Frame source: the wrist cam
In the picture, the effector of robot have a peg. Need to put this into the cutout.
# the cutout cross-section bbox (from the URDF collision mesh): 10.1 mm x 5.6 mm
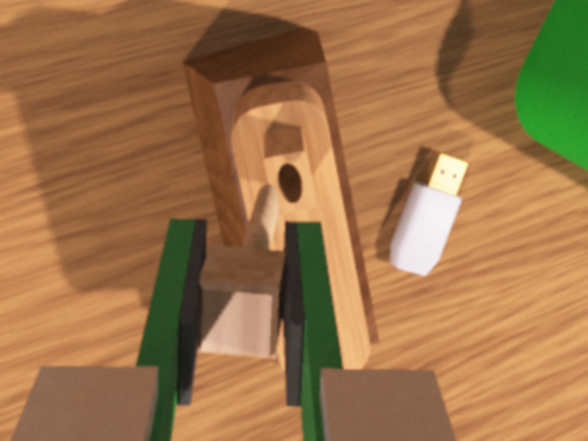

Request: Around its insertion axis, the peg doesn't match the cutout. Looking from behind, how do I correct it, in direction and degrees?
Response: Counter-clockwise by 13°
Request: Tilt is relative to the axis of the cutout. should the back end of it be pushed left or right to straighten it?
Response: right
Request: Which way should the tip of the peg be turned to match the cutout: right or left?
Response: Left
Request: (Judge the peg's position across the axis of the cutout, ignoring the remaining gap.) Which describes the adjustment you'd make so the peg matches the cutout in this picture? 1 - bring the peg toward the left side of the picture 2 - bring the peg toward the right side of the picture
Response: 2
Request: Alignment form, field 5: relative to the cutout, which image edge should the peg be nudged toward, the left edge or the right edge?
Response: Right edge
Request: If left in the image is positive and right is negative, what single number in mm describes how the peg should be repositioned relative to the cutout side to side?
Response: -5.2 mm
